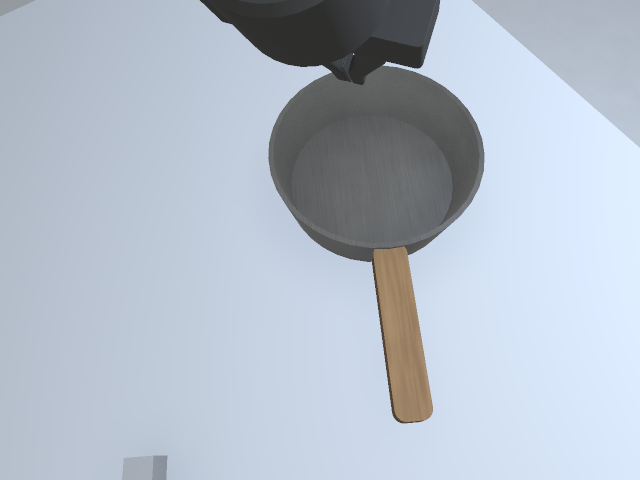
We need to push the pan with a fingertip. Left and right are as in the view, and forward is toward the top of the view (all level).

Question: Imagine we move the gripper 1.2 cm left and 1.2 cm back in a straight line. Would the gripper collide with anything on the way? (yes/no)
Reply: no
